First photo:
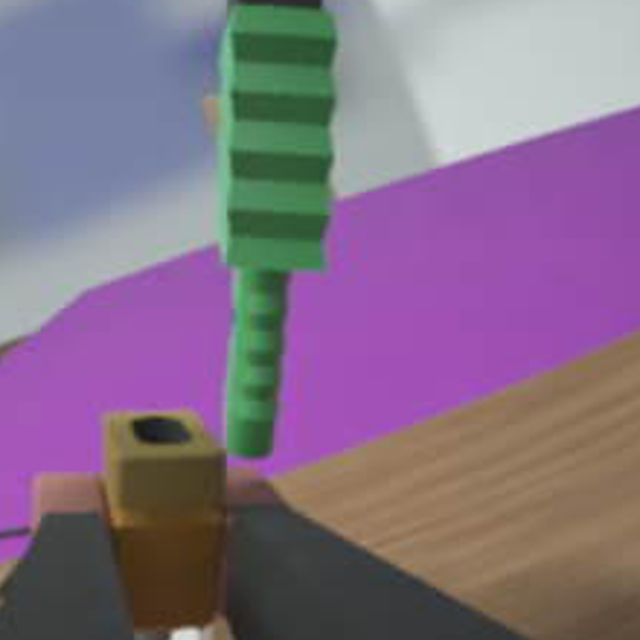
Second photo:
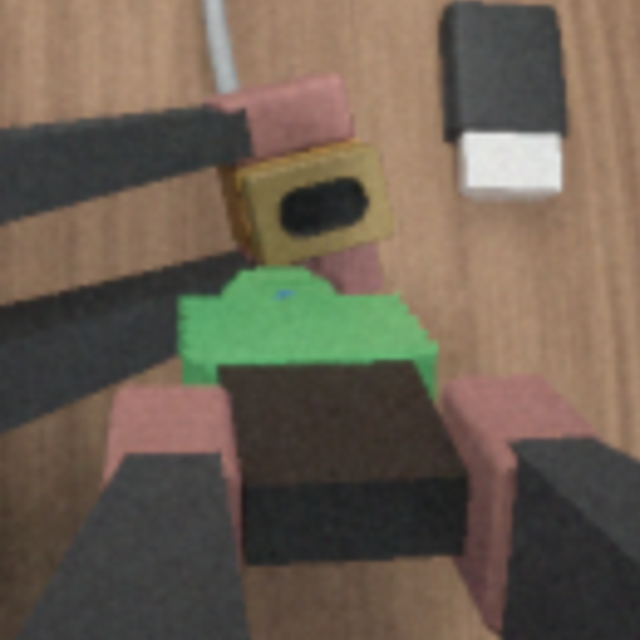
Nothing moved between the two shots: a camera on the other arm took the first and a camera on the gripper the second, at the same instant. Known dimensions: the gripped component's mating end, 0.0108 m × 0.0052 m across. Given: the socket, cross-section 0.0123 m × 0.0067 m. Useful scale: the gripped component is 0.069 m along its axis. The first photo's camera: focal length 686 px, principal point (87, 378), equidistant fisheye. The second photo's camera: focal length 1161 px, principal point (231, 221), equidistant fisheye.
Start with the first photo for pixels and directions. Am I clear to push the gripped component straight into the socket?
No. Tilt the gripped component's back end 9° farther from the camera, pivoting on its leading end. Roll it 12° counterclockwise, as seen from its back end. Move the gripped component 10.1 mm left and 6.8 mm farther from the camera. Then slide it straight in.
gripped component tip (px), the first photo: (247, 437)
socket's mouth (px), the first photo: (159, 430)
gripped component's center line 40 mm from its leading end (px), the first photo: (268, 55)
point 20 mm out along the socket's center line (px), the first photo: (161, 262)
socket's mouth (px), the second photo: (323, 207)
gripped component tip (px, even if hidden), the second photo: (274, 288)
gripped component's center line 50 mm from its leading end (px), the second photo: (324, 427)
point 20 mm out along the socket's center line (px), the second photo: (372, 233)
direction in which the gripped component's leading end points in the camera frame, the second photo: [-0.05, -0.19, 0.98]
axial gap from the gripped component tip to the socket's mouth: 1.4 mm
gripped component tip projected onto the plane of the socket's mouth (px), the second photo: (271, 285)
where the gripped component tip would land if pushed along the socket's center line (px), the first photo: (246, 450)
